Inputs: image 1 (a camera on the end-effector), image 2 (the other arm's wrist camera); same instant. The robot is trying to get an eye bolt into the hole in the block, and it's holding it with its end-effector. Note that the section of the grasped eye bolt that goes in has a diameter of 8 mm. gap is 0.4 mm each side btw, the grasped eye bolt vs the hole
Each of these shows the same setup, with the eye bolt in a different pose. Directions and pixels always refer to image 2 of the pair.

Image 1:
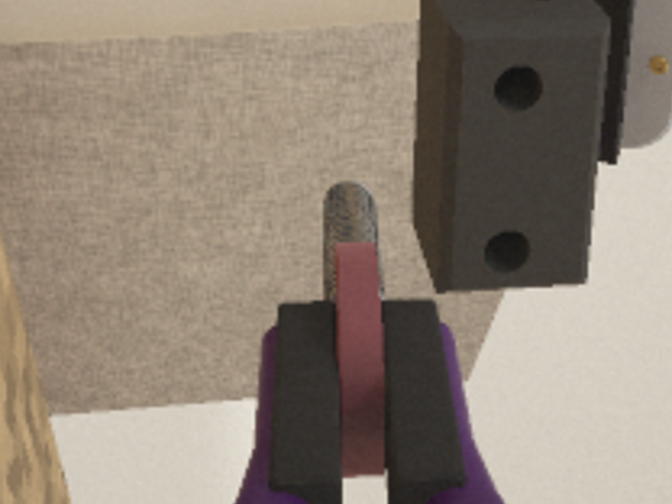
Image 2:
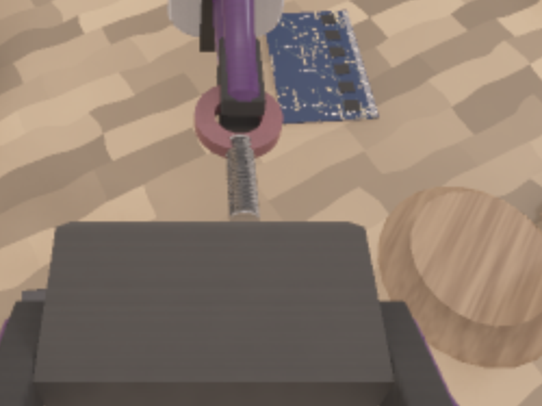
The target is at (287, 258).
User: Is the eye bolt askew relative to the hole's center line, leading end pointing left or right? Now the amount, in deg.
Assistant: 0 degrees
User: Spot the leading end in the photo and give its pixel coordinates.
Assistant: (244, 220)

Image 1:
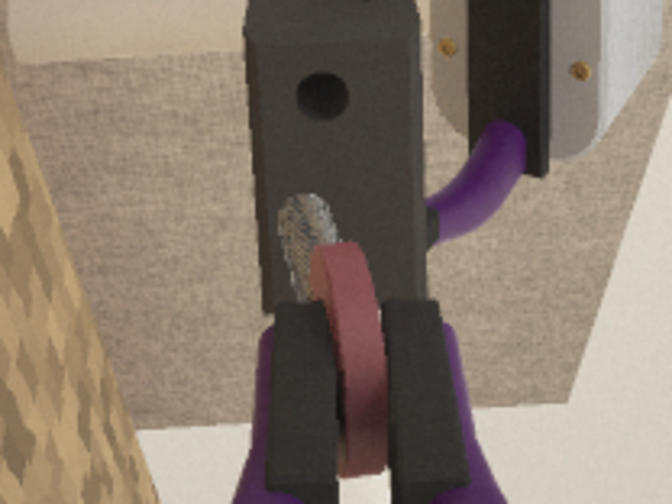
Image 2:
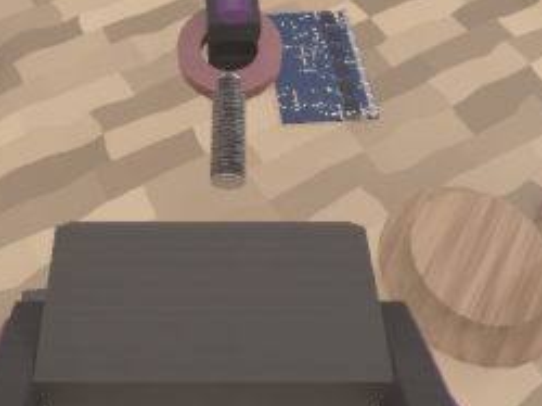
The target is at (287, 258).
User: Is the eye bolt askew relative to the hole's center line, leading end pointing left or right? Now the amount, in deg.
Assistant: Left, 3 degrees
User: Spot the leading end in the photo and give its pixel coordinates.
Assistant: (227, 183)

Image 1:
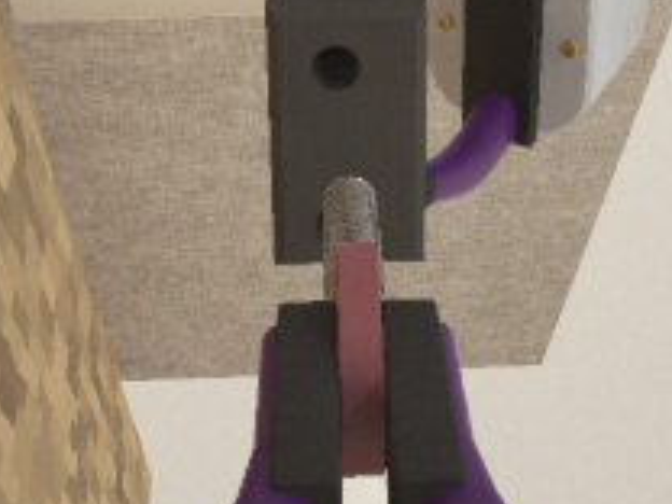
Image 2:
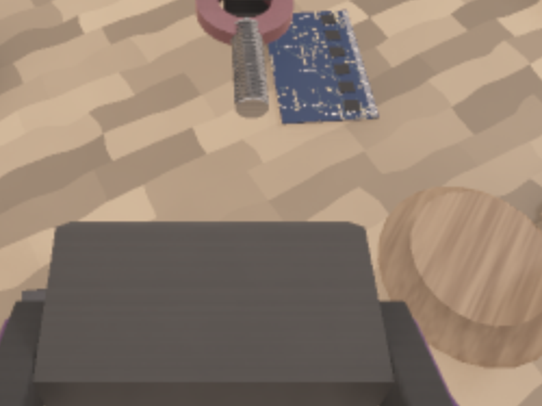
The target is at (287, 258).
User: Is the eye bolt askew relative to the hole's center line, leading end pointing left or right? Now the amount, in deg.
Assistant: 0 degrees
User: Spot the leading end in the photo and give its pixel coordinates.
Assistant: (252, 109)

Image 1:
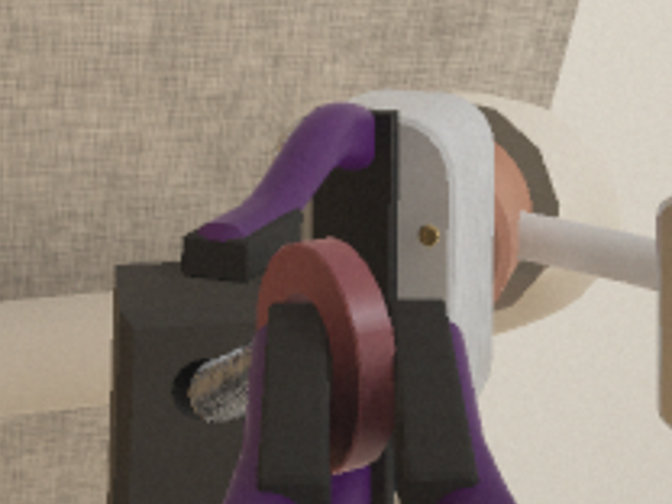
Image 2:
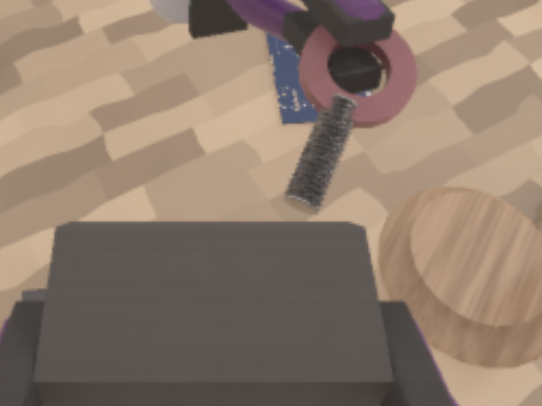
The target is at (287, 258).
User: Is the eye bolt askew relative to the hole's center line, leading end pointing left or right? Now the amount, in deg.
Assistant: Left, 29 degrees
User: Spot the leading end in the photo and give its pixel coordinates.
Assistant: (300, 206)
